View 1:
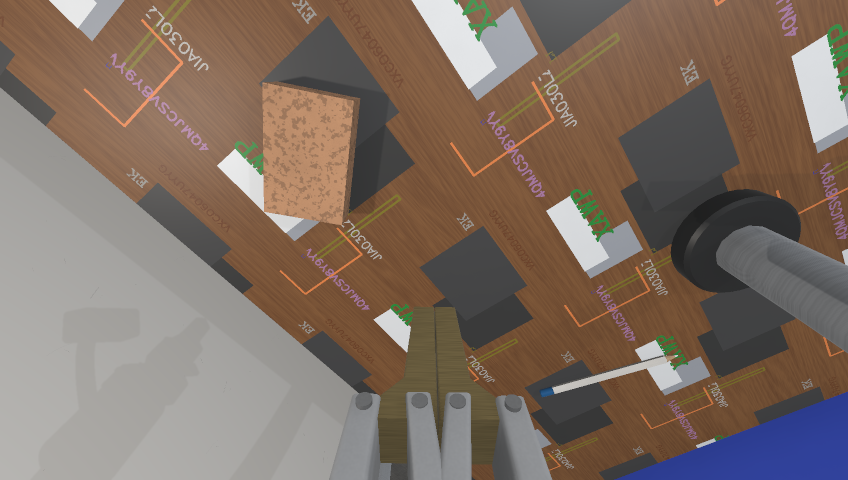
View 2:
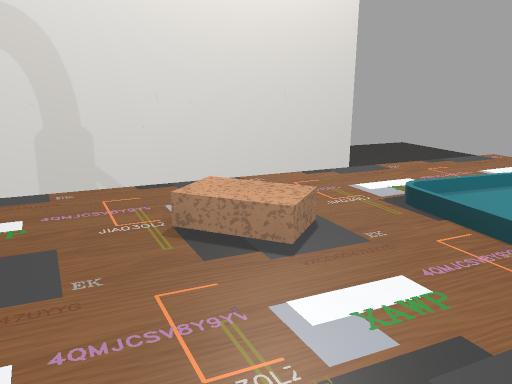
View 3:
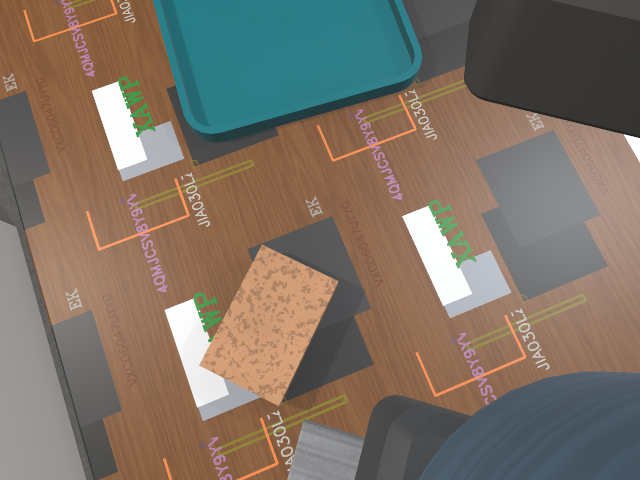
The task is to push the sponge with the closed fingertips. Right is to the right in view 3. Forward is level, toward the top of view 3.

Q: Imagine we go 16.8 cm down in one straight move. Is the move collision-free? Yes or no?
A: No
